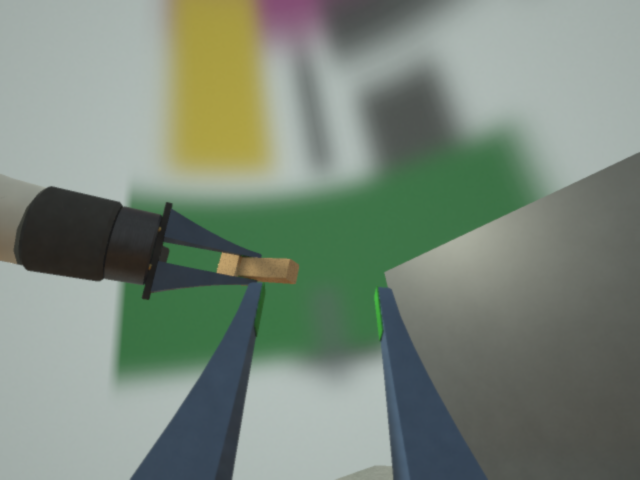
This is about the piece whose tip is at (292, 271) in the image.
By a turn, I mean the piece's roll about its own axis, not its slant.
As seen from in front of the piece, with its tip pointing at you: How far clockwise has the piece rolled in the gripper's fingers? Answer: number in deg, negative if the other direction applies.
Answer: +6
